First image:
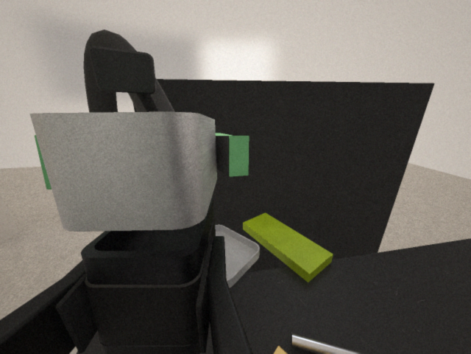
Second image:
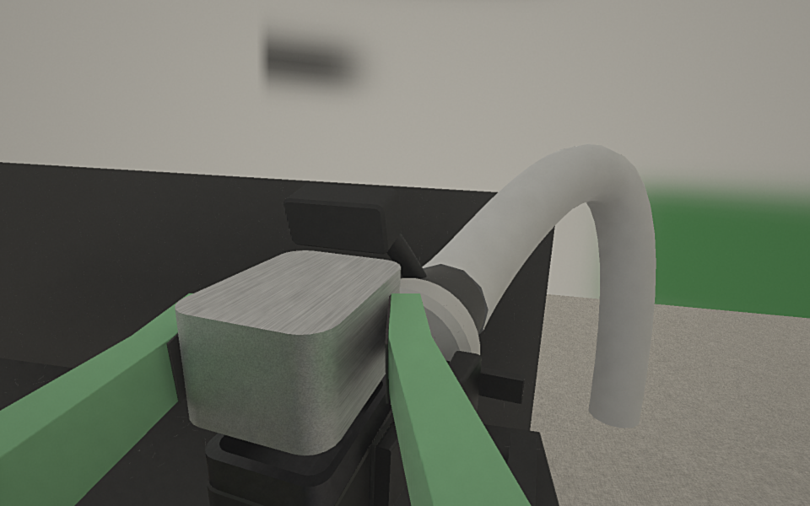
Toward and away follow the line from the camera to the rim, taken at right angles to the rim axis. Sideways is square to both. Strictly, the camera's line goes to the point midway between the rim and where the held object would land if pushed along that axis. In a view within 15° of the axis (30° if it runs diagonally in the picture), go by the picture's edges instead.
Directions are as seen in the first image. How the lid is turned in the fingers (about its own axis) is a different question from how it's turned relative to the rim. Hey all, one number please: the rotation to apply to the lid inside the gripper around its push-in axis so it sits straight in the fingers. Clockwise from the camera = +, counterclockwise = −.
-18°
